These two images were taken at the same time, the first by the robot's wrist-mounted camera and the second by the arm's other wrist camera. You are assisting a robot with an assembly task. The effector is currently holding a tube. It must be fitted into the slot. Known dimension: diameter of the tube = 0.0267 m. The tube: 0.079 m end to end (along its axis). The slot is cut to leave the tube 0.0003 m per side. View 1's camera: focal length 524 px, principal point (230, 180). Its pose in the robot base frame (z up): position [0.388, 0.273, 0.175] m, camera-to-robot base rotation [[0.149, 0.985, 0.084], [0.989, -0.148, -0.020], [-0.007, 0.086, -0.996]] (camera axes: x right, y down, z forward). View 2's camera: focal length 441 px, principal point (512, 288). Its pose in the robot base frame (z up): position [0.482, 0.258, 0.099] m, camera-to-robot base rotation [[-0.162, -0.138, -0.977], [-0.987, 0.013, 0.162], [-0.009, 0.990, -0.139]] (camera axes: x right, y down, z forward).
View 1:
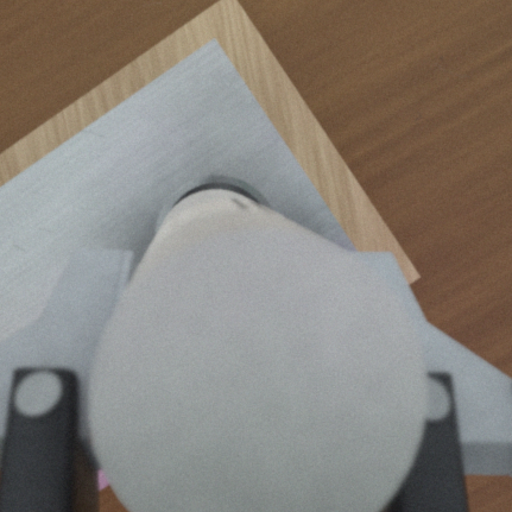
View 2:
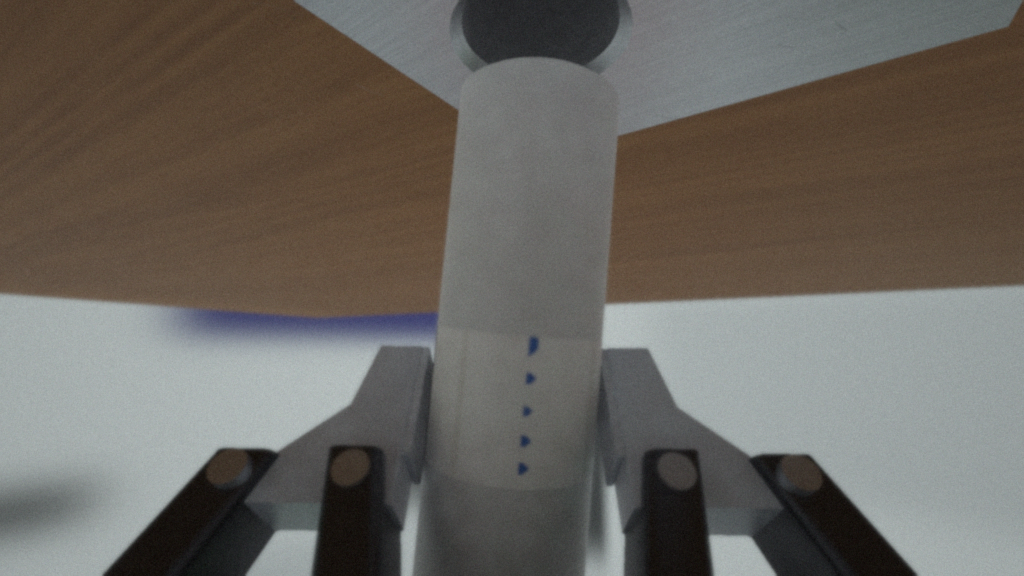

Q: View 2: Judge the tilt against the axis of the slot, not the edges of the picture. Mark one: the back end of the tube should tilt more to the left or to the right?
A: right
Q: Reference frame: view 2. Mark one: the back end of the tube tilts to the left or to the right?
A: left
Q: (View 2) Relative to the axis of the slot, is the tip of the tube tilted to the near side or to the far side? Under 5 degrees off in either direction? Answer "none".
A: none
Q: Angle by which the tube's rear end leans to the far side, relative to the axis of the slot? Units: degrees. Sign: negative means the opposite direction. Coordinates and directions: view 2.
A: +3
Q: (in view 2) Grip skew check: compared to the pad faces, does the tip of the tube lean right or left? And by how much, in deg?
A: Right, 5 degrees
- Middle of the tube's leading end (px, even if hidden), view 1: (215, 247)
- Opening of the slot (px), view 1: (217, 237)
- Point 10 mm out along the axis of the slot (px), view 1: (215, 245)
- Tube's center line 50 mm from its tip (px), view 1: (232, 302)
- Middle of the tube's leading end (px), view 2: (539, 99)
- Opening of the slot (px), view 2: (539, 39)
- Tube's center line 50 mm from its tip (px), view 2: (513, 396)
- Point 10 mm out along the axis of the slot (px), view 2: (539, 92)
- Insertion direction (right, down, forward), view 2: [0.01, -0.99, 0.14]
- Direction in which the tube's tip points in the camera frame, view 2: [0.09, -0.99, 0.07]
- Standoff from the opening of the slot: 11 mm
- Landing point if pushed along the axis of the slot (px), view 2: (539, 38)
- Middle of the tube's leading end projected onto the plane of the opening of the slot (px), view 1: (217, 237)
